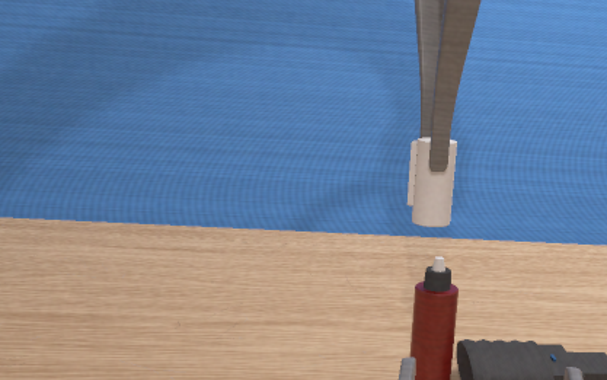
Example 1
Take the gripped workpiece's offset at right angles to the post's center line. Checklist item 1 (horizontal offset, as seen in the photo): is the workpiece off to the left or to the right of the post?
Left

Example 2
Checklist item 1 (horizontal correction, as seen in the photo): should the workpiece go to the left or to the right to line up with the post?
Right
